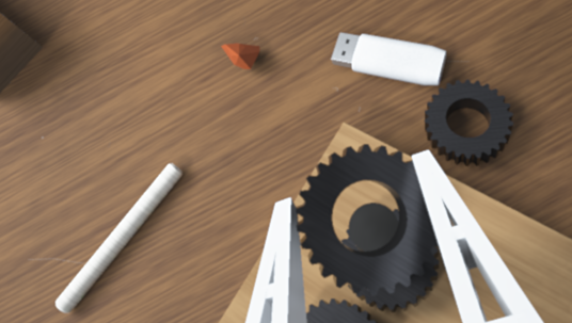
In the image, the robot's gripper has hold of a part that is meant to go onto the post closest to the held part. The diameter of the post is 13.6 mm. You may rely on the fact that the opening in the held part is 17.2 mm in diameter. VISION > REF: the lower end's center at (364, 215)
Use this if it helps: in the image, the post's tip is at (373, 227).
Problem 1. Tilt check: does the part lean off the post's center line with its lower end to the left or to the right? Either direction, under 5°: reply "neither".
left

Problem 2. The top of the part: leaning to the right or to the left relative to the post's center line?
right

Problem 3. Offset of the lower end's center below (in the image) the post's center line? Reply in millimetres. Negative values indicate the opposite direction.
0.1

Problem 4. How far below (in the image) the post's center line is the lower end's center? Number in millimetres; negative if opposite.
0.1

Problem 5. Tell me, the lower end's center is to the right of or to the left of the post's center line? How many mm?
0.8 mm left

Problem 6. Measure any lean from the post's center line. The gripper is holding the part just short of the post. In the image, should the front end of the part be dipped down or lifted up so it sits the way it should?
down

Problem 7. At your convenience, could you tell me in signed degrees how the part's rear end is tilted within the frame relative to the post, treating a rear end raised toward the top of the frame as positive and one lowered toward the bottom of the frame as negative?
-16°

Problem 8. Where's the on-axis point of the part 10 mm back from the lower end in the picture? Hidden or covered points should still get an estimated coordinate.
(369, 217)

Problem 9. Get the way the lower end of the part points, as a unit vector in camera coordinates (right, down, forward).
[0.03, 0.17, 0.98]

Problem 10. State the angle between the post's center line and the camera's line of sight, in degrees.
13

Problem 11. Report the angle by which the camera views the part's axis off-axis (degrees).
7

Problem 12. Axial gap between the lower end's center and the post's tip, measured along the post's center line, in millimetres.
Unclear from nearly end-on: about 10 to 28 mm. A look from the side would help.

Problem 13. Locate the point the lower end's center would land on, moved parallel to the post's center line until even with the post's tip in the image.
(370, 228)
